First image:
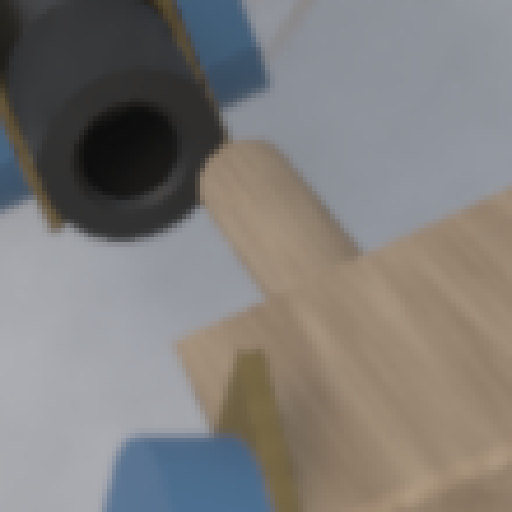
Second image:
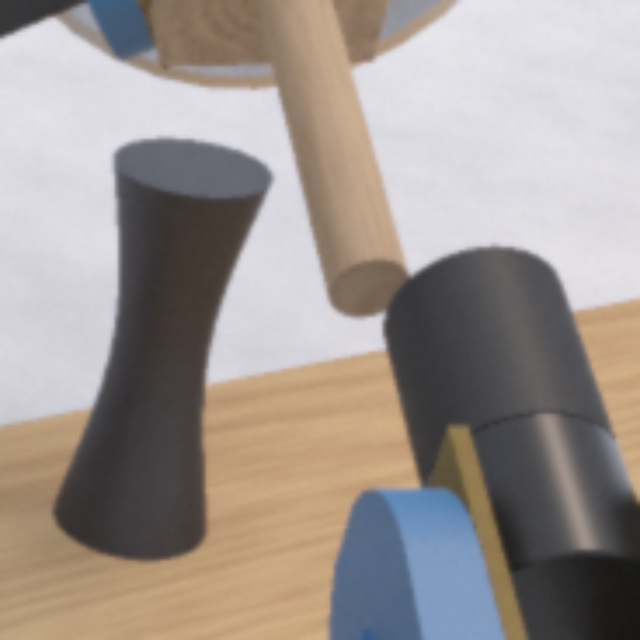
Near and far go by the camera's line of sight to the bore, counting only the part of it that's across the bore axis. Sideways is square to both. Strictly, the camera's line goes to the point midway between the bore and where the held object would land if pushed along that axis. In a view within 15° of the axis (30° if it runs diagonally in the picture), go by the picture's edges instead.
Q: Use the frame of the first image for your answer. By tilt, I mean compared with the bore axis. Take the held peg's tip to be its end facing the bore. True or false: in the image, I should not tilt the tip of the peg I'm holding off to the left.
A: True

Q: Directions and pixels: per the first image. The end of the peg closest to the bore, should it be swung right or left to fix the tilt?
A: It should be swung right.

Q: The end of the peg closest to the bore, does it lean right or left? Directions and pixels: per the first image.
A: It leans left.

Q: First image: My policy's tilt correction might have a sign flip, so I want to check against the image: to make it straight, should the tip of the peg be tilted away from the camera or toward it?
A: The tip should be tilted toward the camera.

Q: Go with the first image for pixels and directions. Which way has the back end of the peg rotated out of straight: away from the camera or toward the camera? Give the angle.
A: Toward the camera, 3°

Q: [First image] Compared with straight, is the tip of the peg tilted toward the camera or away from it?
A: The tip is tilted 3° away from the camera.

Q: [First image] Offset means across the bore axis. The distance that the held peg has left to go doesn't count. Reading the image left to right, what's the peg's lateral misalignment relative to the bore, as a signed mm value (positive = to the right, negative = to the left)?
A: +5.0 mm

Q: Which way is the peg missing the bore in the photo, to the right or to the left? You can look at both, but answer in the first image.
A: It's missing it to the right.
